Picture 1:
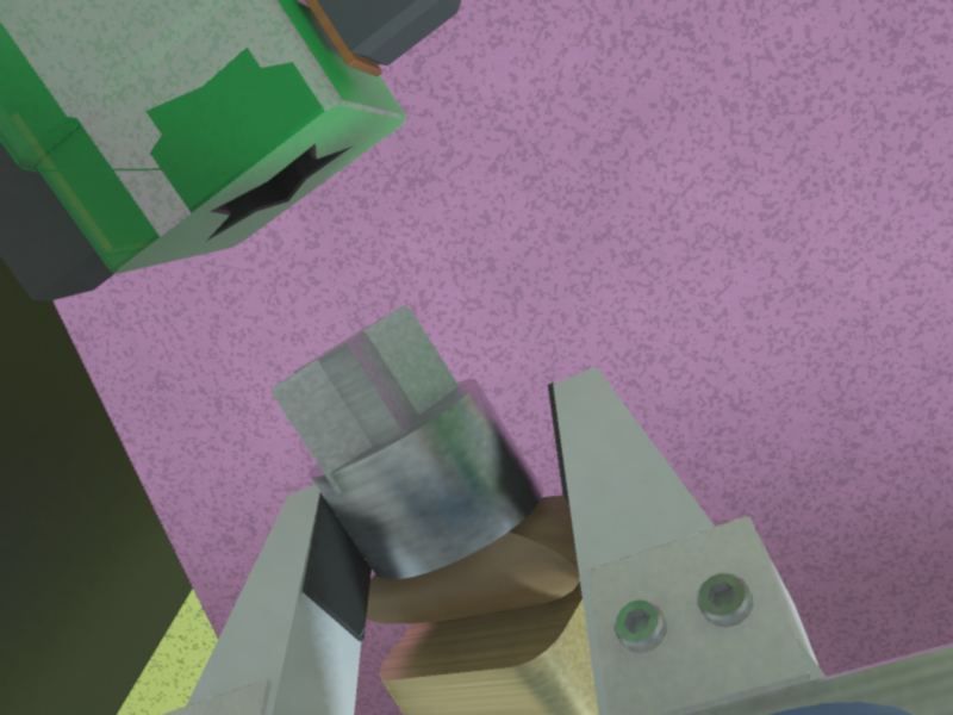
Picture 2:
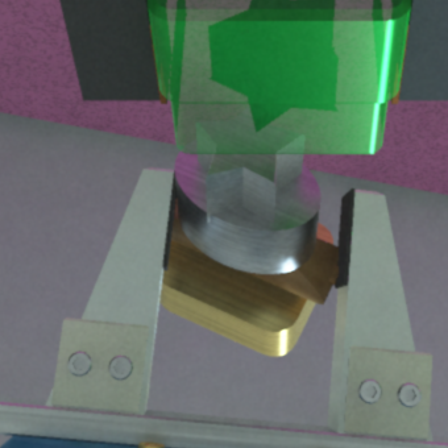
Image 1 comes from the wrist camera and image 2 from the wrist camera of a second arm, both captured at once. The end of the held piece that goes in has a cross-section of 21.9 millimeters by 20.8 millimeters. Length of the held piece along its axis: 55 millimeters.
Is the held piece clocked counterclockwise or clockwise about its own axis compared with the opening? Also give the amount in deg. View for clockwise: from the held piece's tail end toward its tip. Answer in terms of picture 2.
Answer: Counterclockwise, 25°

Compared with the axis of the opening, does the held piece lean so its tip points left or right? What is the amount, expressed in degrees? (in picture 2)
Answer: Right, 2°

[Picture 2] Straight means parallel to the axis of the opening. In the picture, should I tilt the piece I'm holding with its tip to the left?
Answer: Yes

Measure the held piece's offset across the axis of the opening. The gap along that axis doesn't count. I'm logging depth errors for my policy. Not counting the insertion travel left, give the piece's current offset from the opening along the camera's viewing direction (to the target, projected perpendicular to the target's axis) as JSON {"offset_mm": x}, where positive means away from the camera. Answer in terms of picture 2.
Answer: {"offset_mm": 2.1}

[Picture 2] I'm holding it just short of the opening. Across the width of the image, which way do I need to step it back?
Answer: To the right.

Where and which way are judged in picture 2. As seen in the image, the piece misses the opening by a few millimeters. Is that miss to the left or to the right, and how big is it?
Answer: To the left, 6.1 mm

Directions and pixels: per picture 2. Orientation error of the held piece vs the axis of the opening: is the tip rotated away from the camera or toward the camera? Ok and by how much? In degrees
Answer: 0°

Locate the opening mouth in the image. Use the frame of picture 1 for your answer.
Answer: (275, 189)

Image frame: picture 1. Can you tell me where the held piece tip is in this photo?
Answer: (337, 346)

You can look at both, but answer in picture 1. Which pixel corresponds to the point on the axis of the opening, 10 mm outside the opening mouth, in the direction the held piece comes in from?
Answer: (319, 253)

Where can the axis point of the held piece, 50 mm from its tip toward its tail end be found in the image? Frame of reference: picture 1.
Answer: (522, 634)

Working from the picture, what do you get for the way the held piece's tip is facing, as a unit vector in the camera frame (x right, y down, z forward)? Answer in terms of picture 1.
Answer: [-0.52, -0.84, -0.12]

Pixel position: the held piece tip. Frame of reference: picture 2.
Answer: (247, 141)

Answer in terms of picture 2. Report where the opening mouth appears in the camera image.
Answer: (279, 78)

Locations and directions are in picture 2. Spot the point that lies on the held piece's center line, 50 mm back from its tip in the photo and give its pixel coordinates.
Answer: (245, 268)

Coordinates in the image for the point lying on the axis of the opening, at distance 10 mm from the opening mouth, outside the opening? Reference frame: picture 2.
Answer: (279, 112)

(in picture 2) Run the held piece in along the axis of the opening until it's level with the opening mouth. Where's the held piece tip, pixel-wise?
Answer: (244, 70)

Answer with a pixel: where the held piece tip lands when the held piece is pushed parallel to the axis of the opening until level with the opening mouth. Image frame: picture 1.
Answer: (247, 214)

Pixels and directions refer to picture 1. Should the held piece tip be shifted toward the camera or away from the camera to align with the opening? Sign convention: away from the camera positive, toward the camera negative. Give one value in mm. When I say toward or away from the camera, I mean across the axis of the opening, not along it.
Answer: -4.1

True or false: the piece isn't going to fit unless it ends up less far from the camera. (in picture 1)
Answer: True
